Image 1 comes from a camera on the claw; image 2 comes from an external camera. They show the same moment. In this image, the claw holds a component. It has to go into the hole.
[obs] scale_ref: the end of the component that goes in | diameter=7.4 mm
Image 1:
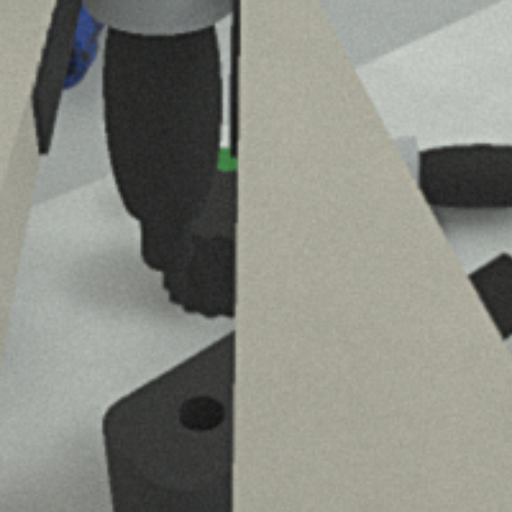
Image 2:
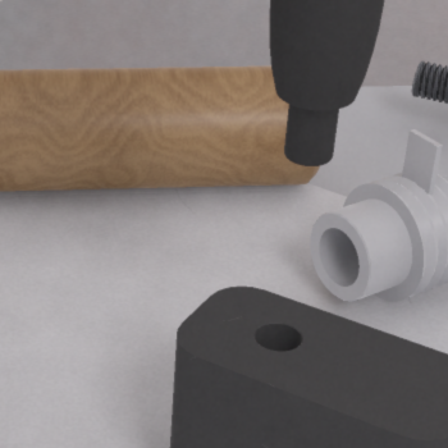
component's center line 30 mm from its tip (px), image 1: [162, 81]
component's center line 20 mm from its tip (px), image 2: [323, 30]
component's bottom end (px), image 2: [308, 155]
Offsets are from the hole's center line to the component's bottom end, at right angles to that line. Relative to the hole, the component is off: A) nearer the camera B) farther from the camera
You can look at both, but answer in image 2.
B
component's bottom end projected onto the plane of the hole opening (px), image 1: [175, 396]
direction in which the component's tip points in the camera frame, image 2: [-0.02, 0.81, 0.58]
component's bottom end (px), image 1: [167, 256]
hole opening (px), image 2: [278, 336]
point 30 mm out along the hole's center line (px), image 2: [297, 171]
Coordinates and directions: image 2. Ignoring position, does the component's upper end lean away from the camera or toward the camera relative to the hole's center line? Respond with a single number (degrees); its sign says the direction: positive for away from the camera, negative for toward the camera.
-1
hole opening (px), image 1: [201, 413]
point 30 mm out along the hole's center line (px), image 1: [195, 272]
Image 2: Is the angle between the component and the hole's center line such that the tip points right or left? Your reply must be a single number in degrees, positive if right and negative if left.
0
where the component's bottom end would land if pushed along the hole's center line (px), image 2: [288, 318]
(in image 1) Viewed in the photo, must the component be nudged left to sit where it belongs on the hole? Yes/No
No
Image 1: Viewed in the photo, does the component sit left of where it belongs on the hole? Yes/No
Yes
